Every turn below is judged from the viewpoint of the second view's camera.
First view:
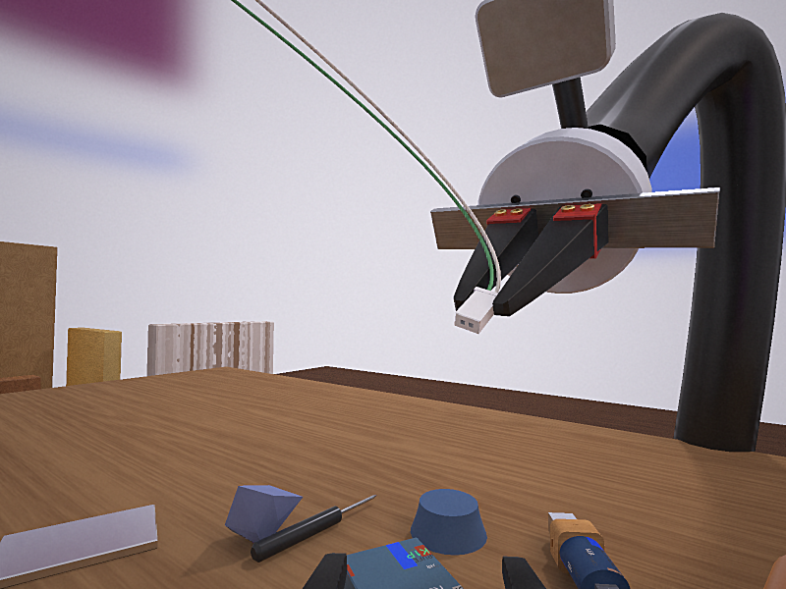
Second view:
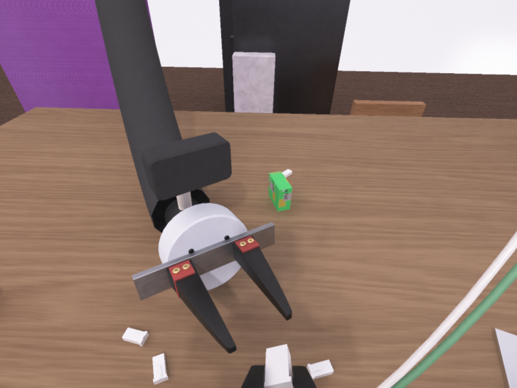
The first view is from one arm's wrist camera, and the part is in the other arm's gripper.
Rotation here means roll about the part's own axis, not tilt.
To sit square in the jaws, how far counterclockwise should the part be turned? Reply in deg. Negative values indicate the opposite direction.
-15
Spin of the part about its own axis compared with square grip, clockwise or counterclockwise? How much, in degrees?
counterclockwise, 15 degrees
